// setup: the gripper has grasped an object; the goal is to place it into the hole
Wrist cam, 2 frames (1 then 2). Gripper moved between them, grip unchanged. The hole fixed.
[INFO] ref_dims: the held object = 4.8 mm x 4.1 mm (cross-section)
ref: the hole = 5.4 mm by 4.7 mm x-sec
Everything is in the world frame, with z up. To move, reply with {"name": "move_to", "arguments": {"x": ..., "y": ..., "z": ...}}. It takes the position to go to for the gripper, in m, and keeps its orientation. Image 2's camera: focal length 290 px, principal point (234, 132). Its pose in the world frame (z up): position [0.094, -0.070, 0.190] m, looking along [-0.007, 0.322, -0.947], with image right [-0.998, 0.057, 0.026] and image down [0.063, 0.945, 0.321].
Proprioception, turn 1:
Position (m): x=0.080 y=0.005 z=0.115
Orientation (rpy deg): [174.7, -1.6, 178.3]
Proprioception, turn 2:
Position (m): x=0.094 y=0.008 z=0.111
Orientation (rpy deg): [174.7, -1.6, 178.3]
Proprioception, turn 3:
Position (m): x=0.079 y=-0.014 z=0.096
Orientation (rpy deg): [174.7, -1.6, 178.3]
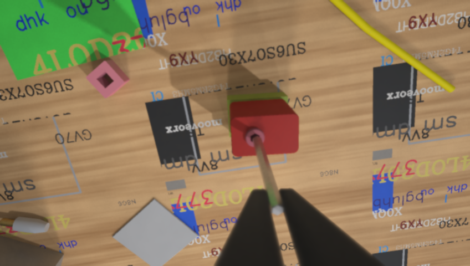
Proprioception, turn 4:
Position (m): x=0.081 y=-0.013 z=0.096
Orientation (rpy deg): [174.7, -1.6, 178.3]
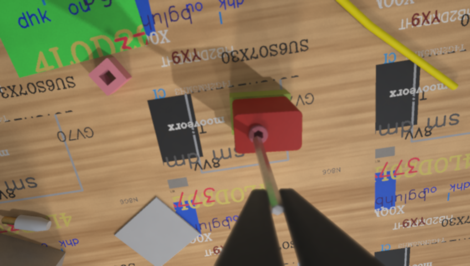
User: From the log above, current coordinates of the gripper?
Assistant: x=0.081 y=-0.013 z=0.096

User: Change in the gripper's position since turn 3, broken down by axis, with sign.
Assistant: x=0.002 y=0.001 z=0.000
